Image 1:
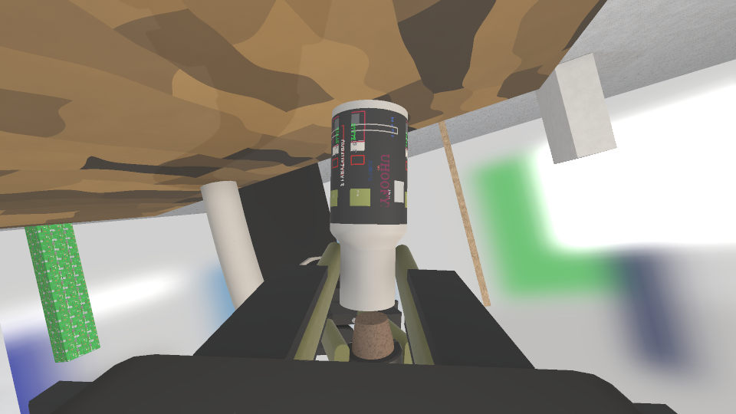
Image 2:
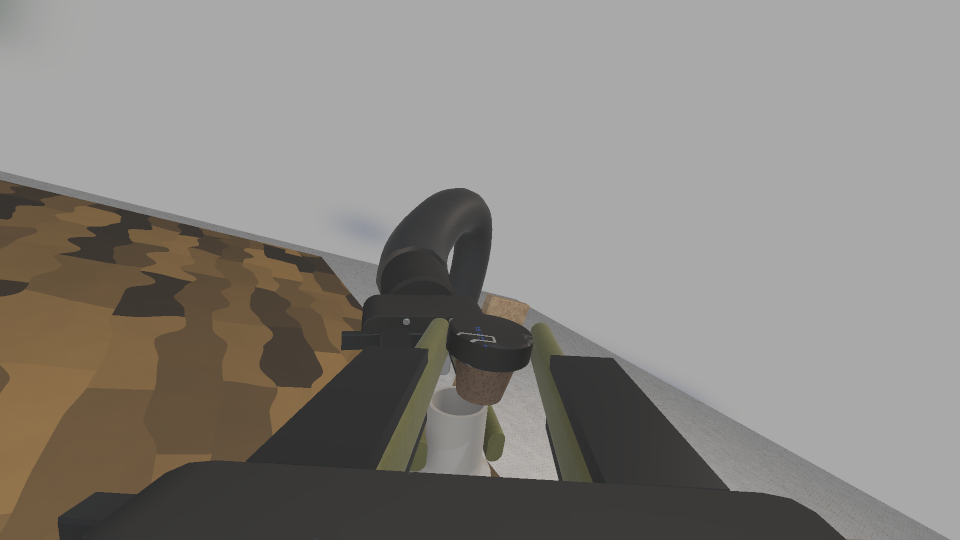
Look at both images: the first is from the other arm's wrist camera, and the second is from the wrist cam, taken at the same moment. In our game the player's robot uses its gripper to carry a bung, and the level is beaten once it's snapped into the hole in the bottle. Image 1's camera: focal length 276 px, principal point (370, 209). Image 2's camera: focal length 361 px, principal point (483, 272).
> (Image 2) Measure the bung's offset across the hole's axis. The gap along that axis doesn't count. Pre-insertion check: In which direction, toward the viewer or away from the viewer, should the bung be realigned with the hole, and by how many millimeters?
Away from the viewer, 20 mm

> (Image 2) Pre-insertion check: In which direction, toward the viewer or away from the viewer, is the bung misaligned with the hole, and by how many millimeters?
Toward the viewer, 20 mm

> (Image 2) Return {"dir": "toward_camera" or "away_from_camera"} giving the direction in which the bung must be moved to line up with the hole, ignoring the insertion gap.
{"dir": "away_from_camera"}

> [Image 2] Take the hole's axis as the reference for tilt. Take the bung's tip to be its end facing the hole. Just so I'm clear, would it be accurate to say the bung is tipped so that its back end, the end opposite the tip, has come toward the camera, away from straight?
Yes

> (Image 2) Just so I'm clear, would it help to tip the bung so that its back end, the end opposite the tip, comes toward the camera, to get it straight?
No

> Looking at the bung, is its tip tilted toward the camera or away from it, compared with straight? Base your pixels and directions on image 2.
away

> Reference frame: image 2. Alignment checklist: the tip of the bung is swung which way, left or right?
left

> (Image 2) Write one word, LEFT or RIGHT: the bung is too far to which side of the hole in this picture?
RIGHT
